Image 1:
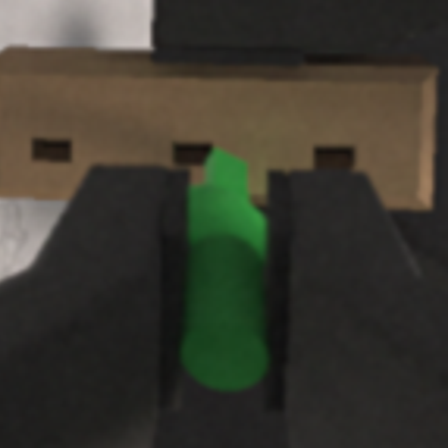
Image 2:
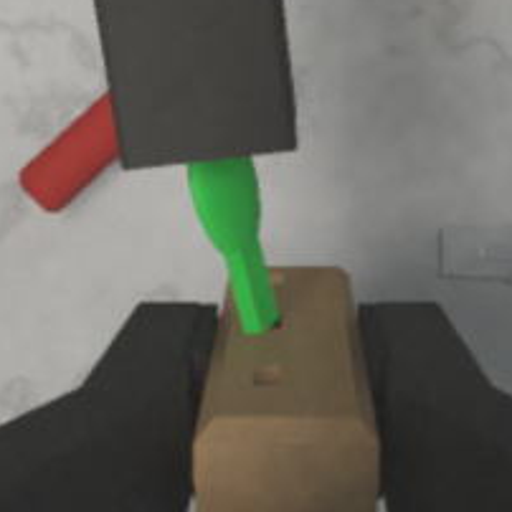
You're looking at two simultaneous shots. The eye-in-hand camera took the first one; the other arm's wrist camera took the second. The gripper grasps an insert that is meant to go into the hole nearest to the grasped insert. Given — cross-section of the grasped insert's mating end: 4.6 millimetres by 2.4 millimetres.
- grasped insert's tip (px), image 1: [226, 162]
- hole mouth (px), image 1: [192, 153]
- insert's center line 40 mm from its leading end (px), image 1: [224, 338]
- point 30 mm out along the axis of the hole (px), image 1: [183, 208]
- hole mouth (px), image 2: [269, 320]
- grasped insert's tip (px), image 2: [262, 326]
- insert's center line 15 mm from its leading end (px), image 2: [231, 208]
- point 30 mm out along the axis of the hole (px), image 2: [268, 79]
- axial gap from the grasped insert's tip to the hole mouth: 1 mm
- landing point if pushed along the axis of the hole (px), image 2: [262, 332]
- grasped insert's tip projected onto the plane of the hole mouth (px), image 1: [226, 161]
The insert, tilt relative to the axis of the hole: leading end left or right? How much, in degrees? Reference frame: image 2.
right, 14°
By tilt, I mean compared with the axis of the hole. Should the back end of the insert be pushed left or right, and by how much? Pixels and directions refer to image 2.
Right, 14°
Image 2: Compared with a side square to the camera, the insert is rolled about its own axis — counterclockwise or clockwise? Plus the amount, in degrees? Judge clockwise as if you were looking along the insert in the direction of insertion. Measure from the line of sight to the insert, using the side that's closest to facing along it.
Can't tell exactly from this view: somewhere between 44° clockwise and 12° clockwise. I'd look again from closer, or from another side.
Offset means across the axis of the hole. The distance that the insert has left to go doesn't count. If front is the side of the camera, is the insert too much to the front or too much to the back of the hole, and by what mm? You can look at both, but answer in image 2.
Too much to the front, 4 mm.
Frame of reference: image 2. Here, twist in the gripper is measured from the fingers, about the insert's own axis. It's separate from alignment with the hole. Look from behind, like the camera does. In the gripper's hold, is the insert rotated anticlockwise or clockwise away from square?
It's rotated clockwise by 28 degrees.
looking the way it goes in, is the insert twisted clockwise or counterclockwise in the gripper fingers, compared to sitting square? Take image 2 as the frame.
clockwise
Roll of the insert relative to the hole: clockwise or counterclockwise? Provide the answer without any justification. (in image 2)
clockwise
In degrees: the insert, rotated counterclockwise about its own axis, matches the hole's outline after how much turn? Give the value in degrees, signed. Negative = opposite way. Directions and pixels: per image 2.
27
